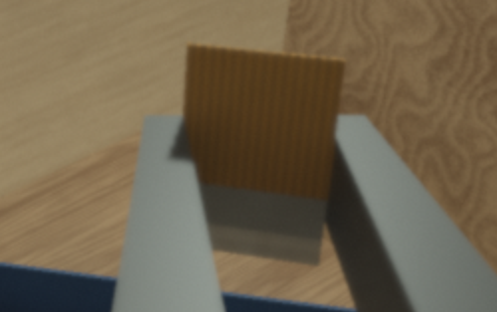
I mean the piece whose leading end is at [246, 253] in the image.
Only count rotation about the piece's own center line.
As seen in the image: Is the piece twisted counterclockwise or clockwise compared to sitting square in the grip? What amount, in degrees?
clockwise, 16°
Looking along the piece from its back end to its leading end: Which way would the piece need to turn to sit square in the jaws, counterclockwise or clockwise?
counterclockwise
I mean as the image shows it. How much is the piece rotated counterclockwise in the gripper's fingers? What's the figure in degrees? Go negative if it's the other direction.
-16
